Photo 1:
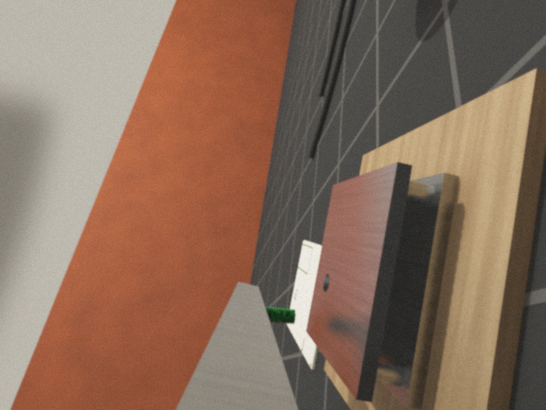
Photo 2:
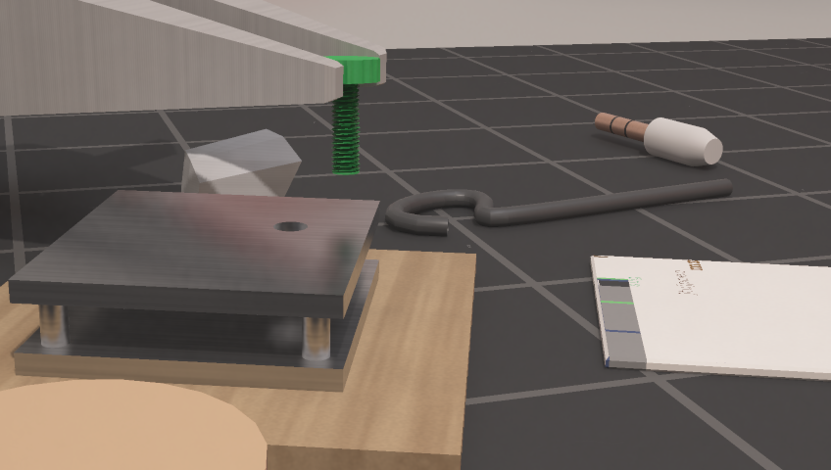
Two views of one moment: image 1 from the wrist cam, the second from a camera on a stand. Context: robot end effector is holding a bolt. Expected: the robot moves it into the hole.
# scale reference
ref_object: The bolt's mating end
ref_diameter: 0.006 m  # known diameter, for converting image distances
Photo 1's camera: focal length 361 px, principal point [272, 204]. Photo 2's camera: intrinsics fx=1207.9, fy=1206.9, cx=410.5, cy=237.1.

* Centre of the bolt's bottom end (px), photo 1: [294, 316]
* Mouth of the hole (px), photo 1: [326, 283]
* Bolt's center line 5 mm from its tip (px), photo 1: [281, 315]
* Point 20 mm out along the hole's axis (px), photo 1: [273, 273]
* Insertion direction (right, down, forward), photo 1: [0.97, 0.20, 0.11]
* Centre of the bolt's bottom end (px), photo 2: [345, 173]
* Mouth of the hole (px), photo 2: [290, 226]
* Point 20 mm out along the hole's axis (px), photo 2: [289, 128]
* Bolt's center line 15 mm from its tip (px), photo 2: [345, 101]
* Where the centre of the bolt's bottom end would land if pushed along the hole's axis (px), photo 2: [345, 207]
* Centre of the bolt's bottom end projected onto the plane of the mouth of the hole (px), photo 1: [312, 319]
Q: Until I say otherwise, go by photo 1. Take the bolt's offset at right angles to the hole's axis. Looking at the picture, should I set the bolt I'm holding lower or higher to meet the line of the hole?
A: higher
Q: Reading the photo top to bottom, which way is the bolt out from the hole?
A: Toward the bottom
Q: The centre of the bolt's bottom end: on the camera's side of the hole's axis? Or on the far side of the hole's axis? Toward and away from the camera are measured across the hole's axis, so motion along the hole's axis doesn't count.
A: Far side
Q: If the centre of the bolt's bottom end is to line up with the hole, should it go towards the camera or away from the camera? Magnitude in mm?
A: 11.5 mm towards
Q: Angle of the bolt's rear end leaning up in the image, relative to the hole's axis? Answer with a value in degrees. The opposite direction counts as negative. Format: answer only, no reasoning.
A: -5
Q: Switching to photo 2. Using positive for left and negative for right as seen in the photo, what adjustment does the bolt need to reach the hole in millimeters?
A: +11.3 mm
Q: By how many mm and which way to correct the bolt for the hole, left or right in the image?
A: 11.3 mm left
